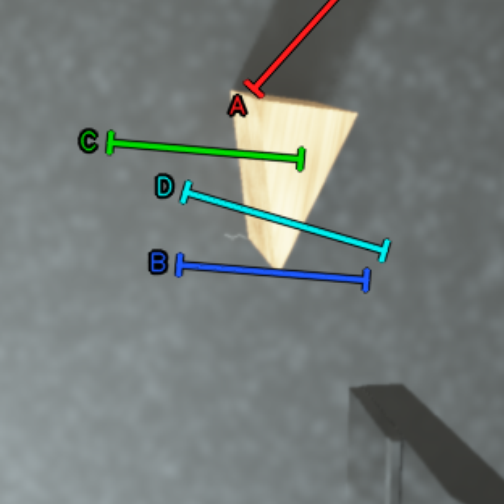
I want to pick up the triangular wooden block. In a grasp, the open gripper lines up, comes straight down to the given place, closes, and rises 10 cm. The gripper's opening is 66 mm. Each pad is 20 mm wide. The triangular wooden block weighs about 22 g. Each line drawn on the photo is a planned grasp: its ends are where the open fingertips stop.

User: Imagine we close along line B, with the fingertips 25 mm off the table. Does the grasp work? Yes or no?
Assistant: Yes
